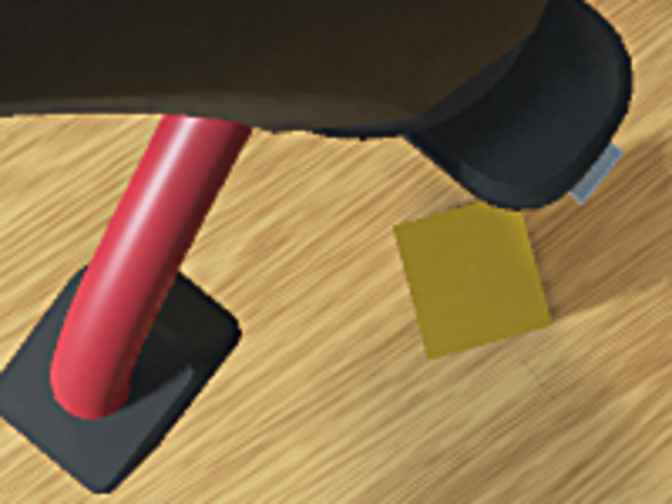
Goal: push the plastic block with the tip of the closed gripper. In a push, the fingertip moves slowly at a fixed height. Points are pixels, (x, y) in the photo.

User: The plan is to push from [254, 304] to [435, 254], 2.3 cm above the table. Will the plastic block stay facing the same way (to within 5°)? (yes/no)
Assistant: no
